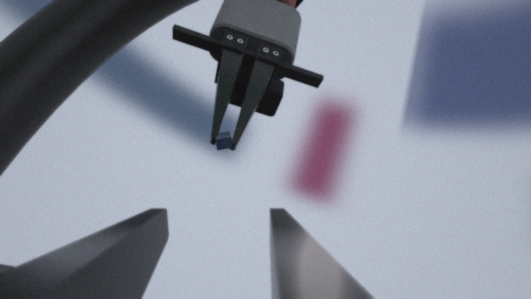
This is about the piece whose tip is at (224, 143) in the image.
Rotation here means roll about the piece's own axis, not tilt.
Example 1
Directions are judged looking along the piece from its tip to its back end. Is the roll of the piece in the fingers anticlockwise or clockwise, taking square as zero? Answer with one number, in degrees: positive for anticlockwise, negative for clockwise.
26

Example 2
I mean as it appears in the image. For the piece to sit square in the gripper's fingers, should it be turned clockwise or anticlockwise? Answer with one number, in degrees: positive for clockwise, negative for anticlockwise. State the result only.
26

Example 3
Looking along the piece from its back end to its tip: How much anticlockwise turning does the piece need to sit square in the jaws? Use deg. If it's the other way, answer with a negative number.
26
